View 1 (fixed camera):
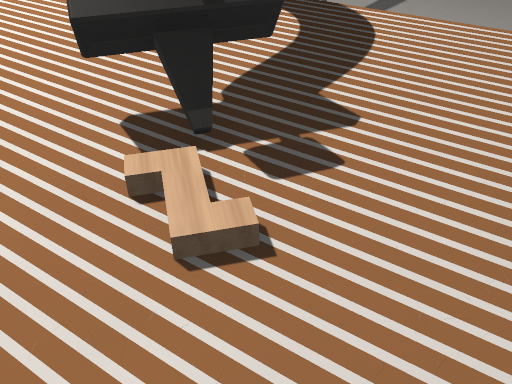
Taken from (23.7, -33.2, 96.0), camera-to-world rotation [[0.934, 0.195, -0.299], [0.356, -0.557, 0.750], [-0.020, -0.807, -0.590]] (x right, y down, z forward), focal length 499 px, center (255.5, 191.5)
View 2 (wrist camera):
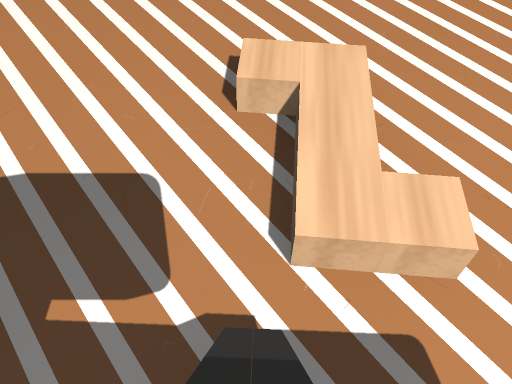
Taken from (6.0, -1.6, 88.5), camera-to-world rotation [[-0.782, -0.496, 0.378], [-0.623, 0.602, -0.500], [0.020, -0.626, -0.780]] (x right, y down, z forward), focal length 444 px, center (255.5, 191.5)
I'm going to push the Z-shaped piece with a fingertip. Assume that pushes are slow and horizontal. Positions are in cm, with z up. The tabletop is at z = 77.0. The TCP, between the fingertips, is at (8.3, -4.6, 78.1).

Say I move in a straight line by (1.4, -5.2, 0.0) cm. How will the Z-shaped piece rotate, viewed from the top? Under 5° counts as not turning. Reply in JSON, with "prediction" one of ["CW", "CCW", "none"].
{"prediction": "none"}

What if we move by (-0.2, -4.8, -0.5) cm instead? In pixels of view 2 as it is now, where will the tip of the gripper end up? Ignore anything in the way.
(358, 232)
